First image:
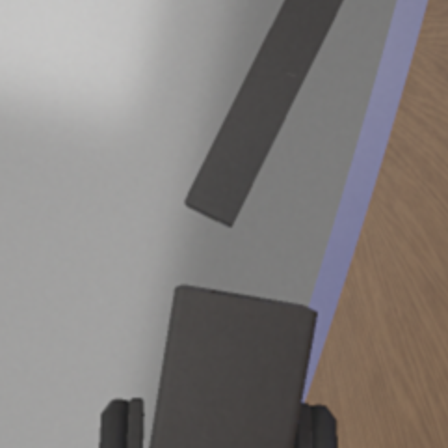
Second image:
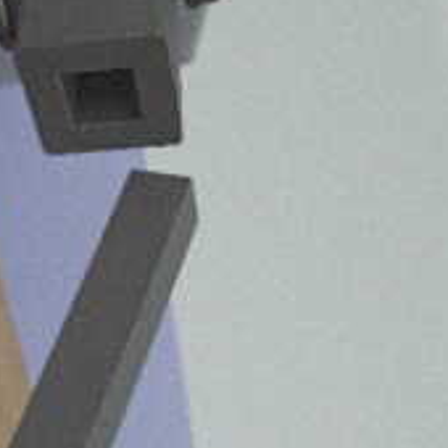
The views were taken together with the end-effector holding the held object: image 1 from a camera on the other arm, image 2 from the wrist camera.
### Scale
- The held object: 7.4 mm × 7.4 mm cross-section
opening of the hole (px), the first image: [245, 296]
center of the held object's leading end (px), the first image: [207, 216]
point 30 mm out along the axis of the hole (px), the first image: [281, 74]
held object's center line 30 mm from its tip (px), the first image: [299, 30]
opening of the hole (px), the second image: [101, 98]
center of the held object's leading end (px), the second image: [166, 192]
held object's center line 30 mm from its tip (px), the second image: [81, 400]
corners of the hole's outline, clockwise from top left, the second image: [59, 75], [130, 69], [141, 121], [73, 126]
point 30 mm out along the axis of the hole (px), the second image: [92, 294]
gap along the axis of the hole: 9.9 mm
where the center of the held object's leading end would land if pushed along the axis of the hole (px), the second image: [165, 134]
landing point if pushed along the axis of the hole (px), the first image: [196, 286]

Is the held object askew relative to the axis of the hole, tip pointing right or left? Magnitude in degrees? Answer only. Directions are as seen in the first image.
left, 16.7 degrees

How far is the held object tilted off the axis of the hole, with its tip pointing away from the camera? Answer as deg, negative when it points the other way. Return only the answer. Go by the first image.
+0.8

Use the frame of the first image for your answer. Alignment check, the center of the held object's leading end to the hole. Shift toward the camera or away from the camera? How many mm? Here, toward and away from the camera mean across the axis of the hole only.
toward, 6.8 mm

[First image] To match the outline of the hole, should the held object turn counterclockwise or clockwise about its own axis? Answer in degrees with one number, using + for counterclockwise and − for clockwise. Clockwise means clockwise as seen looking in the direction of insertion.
-0.8
